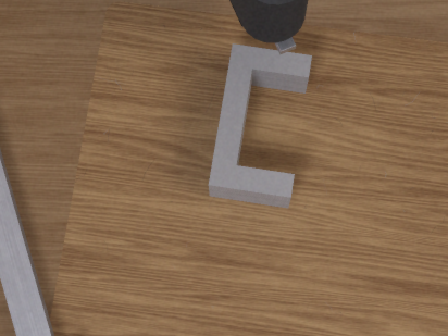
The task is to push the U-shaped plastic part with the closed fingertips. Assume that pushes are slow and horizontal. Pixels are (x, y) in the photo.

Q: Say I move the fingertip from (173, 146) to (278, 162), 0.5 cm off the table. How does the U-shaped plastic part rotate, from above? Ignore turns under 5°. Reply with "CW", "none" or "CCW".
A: CCW
